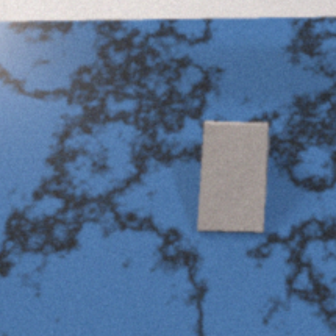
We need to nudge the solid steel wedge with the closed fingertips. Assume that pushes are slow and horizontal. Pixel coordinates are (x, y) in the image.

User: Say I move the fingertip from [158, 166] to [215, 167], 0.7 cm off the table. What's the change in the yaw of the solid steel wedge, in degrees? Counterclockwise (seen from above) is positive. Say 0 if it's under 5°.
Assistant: 0

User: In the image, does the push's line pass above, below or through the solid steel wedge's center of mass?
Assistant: Through it

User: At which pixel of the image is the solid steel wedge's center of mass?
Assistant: [235, 167]
